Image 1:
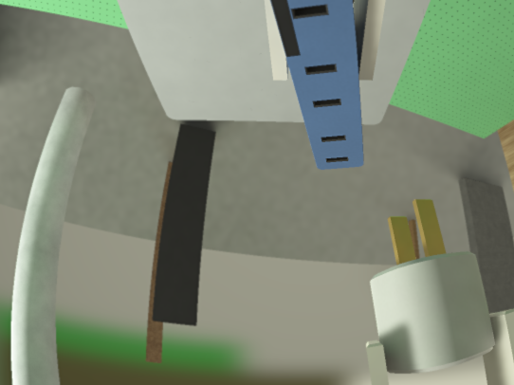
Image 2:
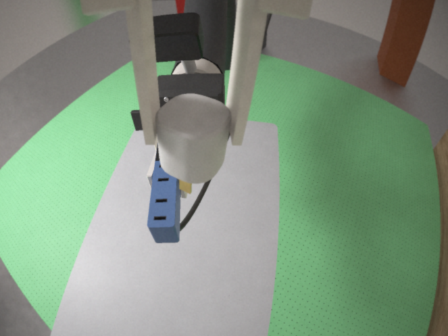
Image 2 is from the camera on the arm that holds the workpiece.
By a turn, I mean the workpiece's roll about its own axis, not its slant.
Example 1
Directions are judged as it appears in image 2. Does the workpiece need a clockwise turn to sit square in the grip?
No
